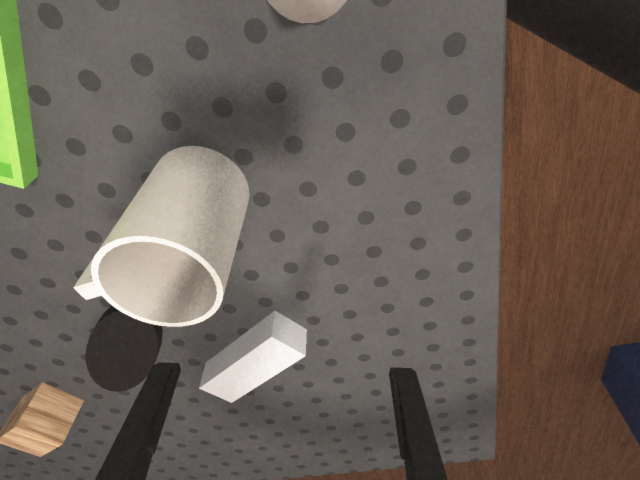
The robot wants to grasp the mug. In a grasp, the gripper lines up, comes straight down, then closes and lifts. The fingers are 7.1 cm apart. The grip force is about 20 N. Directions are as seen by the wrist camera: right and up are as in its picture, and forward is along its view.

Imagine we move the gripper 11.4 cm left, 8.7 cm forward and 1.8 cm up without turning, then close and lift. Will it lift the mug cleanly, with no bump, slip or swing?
No
